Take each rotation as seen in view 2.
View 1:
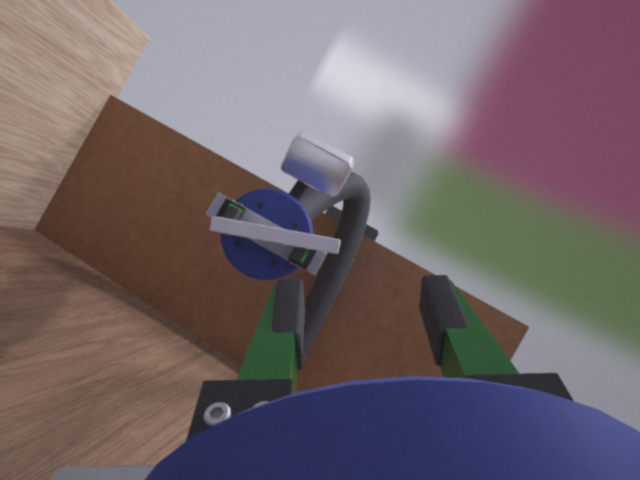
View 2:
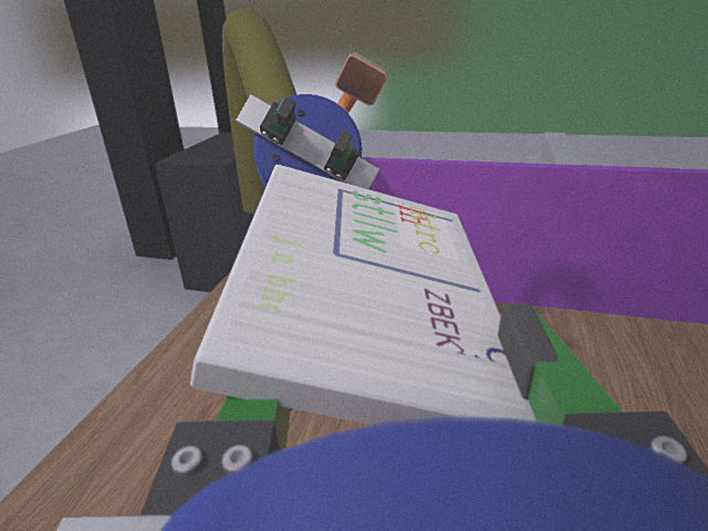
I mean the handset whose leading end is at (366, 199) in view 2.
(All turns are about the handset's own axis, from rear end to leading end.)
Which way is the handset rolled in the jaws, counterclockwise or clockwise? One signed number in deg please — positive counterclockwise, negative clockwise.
-19
